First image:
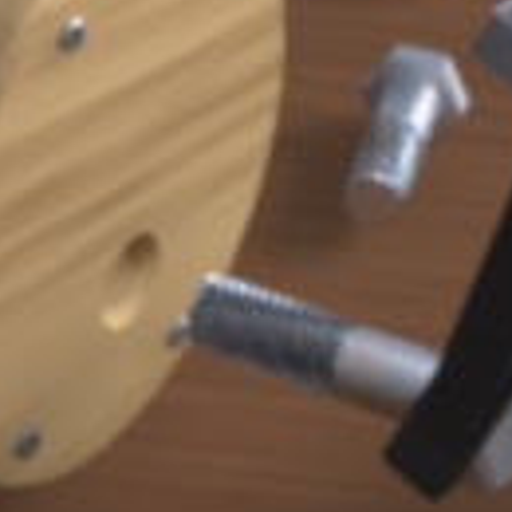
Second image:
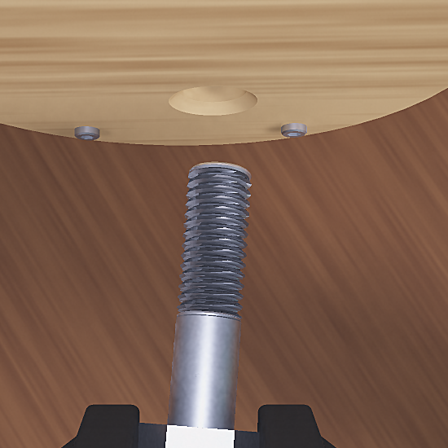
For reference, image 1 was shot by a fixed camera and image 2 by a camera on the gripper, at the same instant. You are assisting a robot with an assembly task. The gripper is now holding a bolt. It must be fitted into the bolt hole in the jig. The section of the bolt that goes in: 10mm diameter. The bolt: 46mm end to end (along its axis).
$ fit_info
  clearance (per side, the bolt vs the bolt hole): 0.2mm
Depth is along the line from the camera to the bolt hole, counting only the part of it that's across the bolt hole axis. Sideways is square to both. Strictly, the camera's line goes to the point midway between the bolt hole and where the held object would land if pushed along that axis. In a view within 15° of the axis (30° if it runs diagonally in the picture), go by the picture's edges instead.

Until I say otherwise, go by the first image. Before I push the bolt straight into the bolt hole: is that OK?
No. Swing the bolt's back end 4° down in the image and 8° away from the camera, pivoting on its tip. Shift the bolt 0.001 m down in the image and 0.001 m toward the camera. Then guide it straight in.

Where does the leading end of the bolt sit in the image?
[206, 309]

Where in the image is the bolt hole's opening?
[131, 280]

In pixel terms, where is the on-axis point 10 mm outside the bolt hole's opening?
[194, 310]

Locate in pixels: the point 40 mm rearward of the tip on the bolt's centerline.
[475, 410]

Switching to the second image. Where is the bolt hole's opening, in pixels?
[212, 101]

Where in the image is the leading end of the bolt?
[220, 172]

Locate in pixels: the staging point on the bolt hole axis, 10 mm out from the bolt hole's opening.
[213, 165]

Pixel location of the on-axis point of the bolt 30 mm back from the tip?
[205, 367]

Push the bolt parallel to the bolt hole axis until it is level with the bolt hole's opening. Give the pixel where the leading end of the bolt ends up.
[220, 101]

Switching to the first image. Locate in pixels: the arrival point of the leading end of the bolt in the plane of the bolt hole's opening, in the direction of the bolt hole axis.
[135, 276]
